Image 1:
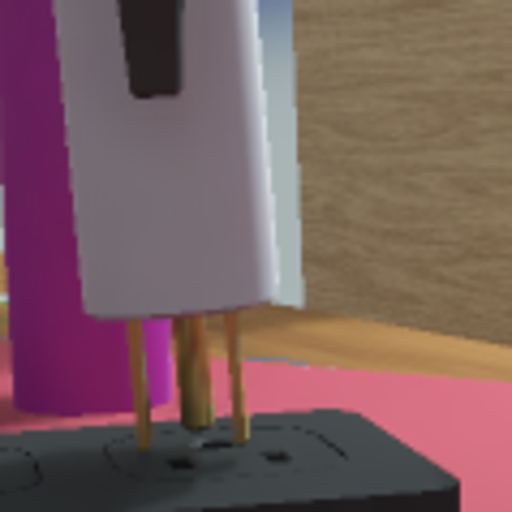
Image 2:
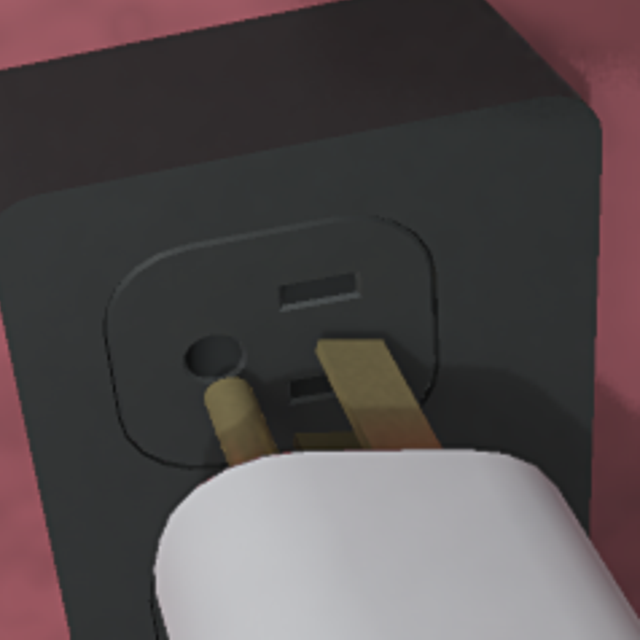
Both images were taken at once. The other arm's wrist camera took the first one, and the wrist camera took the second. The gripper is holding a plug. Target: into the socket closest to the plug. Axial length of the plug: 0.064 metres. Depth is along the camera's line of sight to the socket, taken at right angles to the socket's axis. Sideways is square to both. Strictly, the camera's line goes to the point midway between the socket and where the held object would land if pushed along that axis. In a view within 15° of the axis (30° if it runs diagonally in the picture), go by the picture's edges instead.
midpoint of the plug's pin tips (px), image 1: [196, 436]
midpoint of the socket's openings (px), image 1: [221, 452]
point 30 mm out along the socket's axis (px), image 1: [211, 230]
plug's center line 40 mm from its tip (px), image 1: [169, 139]
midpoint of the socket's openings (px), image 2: [272, 349]
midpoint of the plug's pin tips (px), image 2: [284, 390]
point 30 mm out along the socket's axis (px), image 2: [386, 596]
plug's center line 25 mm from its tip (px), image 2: [380, 606]
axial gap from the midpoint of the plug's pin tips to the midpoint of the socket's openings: 2.5 mm
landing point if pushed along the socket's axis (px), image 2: [276, 373]
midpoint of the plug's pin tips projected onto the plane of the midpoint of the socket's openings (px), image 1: [196, 454]
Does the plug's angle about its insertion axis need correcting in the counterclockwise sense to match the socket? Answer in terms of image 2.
Yes.
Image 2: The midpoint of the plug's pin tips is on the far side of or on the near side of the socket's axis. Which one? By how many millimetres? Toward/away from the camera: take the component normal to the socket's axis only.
far side, 3.3 mm
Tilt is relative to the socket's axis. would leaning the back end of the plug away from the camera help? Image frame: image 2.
no
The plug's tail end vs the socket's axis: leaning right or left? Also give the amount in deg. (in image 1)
left, 2°
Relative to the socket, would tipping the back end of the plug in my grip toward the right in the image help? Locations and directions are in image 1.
Yes
